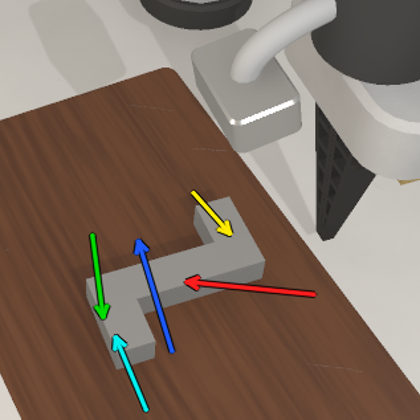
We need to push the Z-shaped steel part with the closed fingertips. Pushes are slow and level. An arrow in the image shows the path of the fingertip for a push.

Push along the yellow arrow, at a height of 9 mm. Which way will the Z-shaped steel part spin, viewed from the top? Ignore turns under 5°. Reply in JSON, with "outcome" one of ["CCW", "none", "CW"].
{"outcome": "CW"}
